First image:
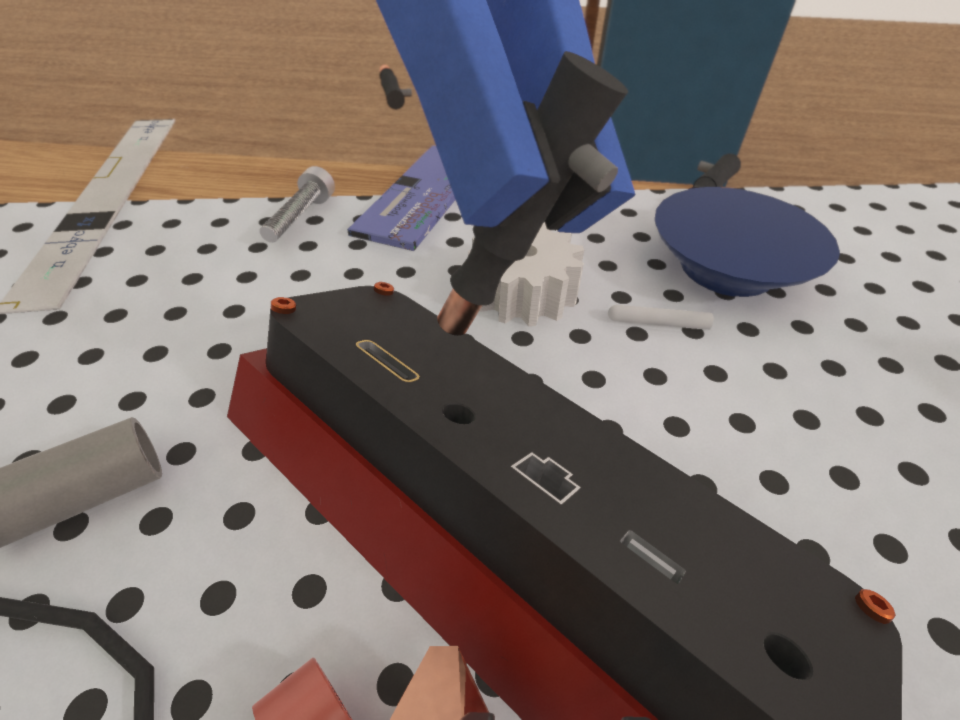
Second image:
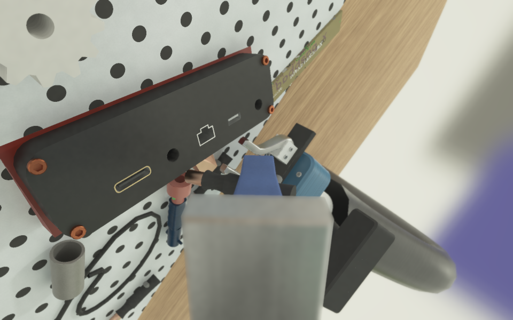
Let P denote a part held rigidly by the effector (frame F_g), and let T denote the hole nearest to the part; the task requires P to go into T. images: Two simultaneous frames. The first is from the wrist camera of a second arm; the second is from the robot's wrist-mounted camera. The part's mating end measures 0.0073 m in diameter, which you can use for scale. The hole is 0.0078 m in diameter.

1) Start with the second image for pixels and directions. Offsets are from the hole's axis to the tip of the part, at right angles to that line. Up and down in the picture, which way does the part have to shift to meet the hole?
Up

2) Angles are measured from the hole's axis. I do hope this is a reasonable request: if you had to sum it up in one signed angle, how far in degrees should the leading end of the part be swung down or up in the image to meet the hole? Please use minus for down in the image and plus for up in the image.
+10°

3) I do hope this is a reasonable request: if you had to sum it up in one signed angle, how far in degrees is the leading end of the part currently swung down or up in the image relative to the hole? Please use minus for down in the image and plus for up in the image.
-10°

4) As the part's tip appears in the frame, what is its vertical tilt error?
Tip tilted down

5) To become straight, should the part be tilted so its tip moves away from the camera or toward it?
It should be tilted so its tip moves away from the camera.

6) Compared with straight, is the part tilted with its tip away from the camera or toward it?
It's tilted with its tip toward the camera.

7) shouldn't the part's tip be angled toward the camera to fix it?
no

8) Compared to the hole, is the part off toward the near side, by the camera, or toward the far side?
Toward the near side, 2 mm.

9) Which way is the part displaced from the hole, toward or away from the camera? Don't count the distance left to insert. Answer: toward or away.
toward
